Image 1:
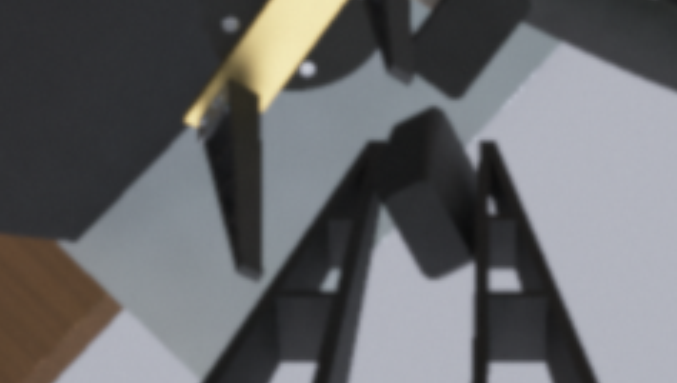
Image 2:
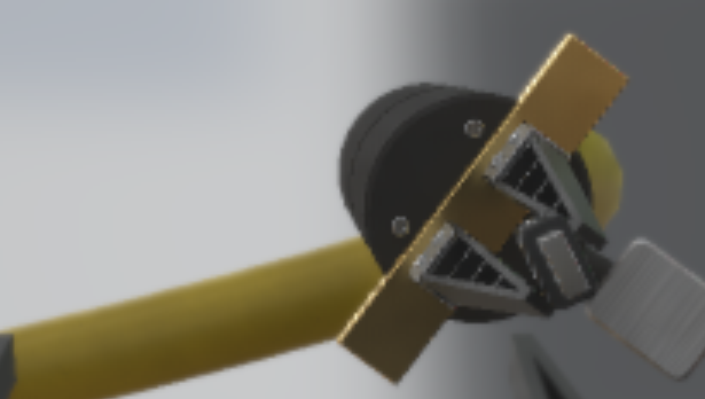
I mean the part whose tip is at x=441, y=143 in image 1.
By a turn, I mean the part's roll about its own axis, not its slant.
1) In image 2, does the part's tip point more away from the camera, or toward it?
toward

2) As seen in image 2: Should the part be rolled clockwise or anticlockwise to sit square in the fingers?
anticlockwise

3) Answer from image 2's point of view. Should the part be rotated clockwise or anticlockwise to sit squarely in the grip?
anticlockwise

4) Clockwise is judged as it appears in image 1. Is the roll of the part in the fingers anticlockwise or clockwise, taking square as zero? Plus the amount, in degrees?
anticlockwise, 28°

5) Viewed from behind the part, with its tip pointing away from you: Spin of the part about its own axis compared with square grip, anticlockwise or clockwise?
anticlockwise
